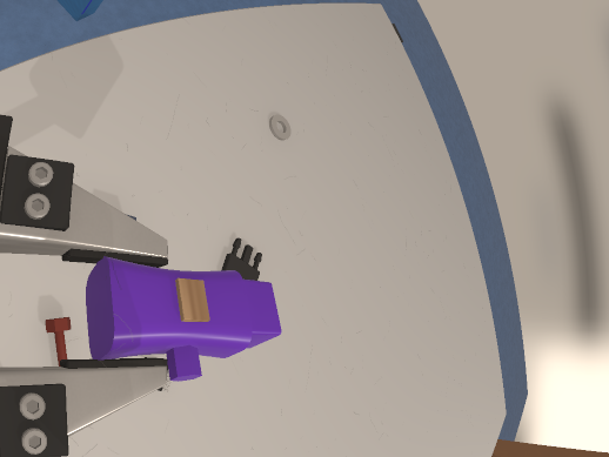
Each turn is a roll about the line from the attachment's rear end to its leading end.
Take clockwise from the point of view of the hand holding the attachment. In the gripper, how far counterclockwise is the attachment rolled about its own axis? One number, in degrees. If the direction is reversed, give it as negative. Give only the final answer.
+16
